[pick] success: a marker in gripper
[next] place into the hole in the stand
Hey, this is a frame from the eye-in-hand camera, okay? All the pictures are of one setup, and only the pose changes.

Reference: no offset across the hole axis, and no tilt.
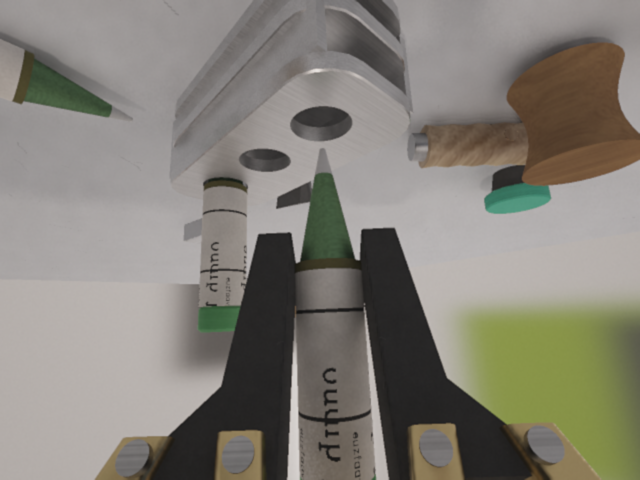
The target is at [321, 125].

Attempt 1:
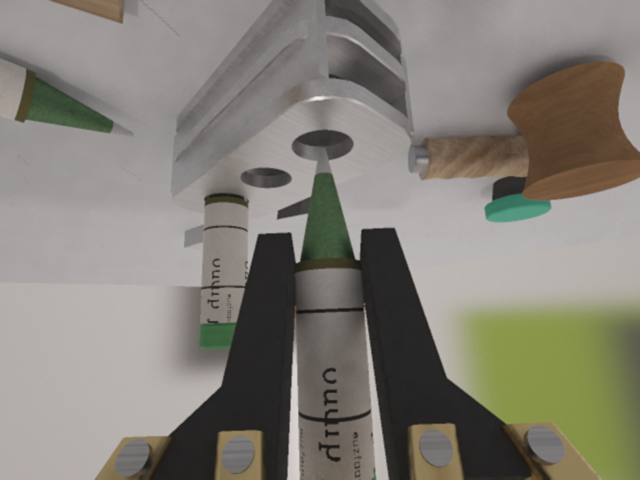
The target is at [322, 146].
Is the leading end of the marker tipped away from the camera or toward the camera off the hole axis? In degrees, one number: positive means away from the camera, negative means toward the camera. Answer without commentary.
0
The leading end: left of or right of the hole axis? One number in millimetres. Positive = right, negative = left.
-0.1

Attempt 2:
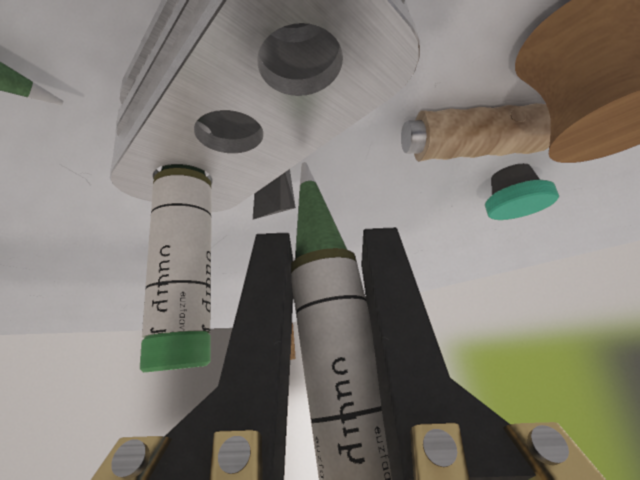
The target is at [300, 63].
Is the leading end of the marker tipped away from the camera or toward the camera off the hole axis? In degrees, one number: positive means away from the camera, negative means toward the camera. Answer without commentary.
7

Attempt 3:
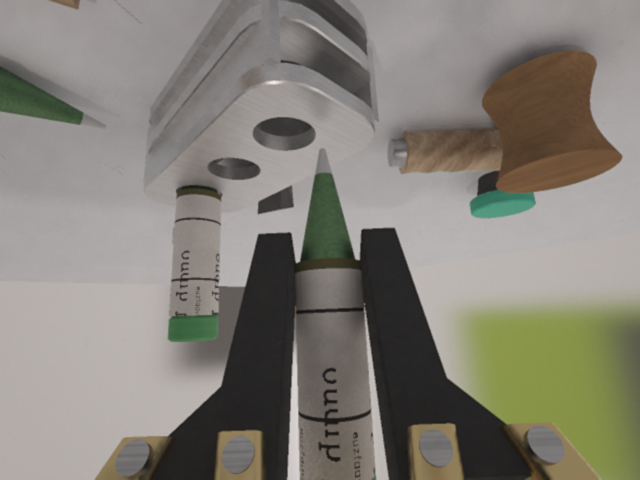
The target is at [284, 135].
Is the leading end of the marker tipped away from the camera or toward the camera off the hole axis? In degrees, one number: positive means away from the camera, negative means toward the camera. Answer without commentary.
0
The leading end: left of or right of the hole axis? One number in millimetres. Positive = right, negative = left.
10.9

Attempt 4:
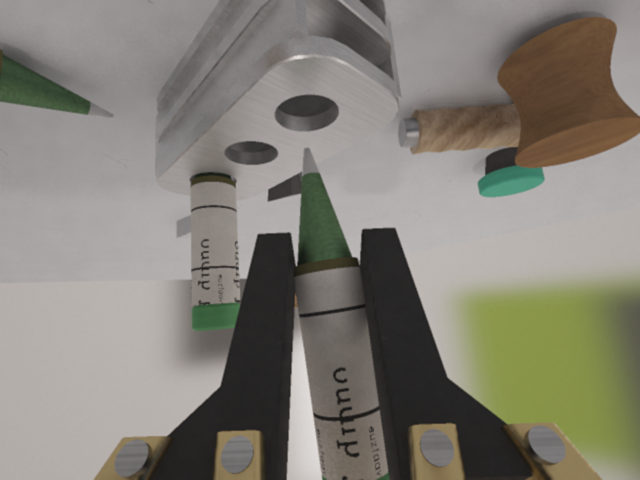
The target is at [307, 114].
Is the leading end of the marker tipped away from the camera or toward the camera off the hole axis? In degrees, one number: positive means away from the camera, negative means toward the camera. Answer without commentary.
0
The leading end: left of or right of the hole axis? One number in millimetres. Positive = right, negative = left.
-0.9

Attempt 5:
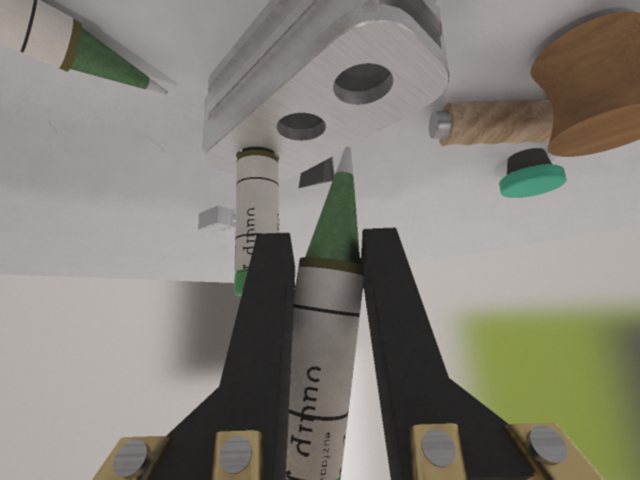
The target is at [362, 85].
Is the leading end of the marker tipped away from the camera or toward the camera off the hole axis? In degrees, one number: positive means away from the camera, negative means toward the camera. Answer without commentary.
-1
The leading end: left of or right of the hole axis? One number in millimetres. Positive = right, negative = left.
-5.7

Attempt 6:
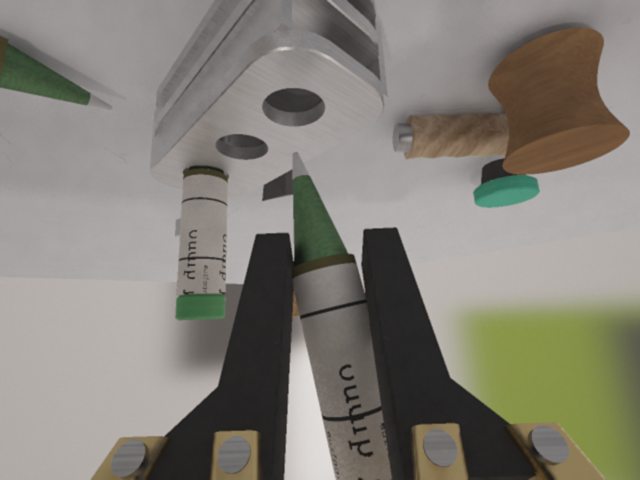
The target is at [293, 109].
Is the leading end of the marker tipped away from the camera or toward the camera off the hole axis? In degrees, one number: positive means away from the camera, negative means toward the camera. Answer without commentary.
2
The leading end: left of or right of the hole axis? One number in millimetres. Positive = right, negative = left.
0.1

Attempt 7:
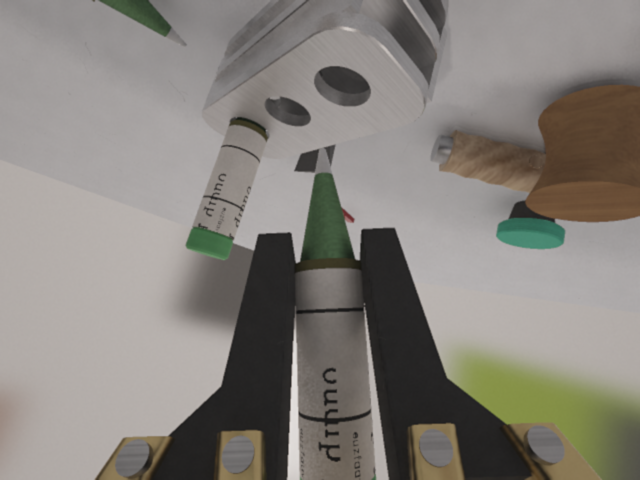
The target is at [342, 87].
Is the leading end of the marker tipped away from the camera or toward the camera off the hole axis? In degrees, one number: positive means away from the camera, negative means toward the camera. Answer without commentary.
4
